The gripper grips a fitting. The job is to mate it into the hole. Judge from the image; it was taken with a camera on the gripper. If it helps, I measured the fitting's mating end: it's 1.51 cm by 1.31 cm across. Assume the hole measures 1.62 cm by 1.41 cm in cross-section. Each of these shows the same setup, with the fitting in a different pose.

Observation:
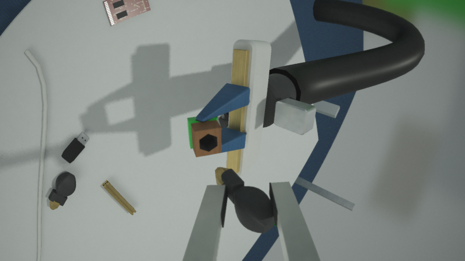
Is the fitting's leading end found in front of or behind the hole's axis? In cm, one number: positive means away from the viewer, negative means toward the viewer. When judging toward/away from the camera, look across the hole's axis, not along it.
1.42
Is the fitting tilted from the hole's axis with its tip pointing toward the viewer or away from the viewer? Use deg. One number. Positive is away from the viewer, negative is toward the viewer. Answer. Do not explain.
-11

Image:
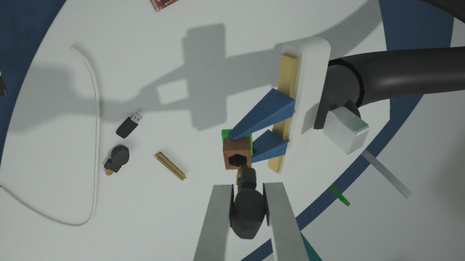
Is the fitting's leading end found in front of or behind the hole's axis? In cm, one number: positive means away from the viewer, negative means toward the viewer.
0.11
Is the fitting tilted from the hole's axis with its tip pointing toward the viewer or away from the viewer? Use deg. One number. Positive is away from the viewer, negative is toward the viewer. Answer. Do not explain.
9

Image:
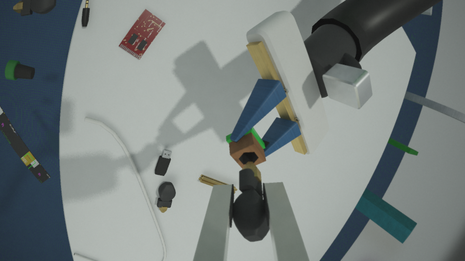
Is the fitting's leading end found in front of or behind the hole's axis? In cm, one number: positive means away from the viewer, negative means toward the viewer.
-0.52
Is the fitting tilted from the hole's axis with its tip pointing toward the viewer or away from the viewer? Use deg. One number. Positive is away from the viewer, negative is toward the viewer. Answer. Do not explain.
-2

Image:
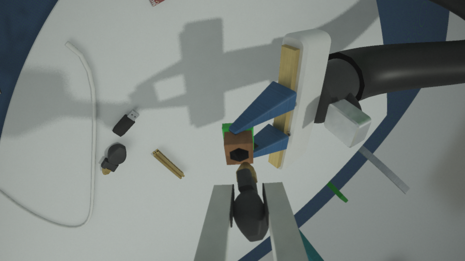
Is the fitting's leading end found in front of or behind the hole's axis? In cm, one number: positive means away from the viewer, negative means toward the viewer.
0.44
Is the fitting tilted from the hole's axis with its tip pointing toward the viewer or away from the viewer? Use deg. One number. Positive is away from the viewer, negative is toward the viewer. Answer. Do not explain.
0

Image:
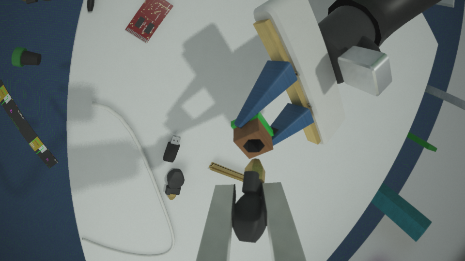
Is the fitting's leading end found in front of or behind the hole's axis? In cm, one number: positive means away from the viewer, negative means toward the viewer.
0.53
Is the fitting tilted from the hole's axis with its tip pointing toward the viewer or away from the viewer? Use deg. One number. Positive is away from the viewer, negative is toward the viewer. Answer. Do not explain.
-16

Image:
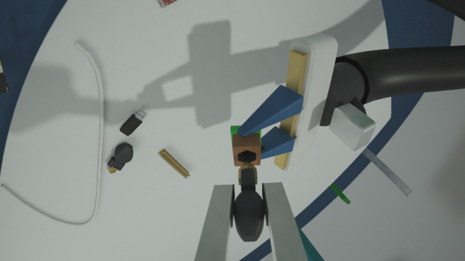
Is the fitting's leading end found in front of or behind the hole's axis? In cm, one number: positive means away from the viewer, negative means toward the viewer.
0.00
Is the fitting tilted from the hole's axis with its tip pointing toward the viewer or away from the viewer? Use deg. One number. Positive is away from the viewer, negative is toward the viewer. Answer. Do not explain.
0

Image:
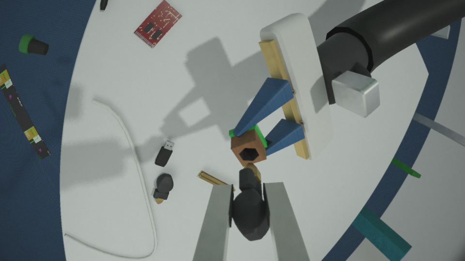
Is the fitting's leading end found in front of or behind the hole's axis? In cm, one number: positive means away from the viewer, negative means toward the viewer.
-0.01
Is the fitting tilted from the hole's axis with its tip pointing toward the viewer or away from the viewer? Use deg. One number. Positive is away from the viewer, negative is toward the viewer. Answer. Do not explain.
0

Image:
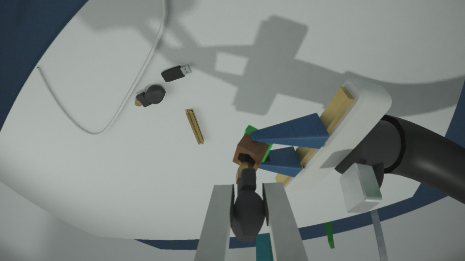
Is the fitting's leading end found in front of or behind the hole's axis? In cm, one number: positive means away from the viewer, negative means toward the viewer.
-0.20
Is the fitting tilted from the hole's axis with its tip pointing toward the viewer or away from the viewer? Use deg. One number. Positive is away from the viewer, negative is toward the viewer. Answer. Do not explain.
10
